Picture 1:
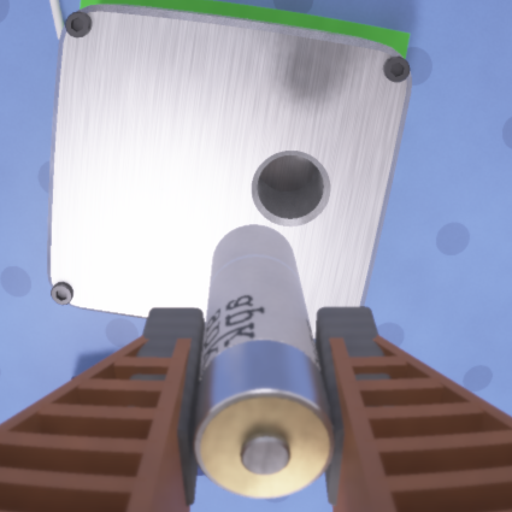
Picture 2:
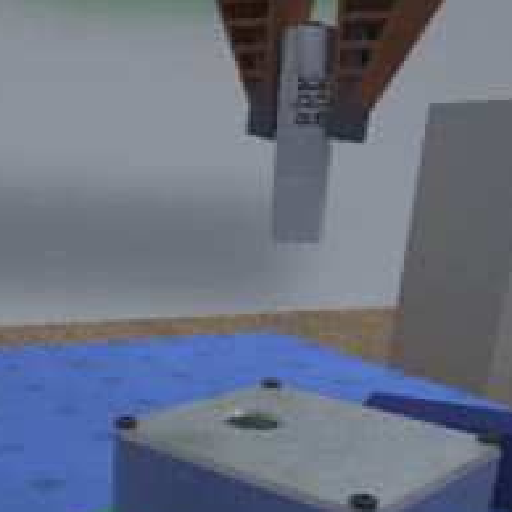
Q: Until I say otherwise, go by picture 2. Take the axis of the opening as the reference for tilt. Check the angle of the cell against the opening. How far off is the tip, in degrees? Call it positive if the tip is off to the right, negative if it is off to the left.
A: +2°
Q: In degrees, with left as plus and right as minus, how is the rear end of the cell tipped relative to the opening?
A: +2°
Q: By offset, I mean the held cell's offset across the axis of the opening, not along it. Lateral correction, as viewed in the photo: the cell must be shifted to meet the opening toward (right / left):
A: Left
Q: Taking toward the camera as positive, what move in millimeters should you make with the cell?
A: -6.1 mm
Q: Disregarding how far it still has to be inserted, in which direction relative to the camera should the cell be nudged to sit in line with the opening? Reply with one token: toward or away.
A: away
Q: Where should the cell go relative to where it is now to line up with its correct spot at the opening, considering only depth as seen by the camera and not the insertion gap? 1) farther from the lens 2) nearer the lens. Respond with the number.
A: 1
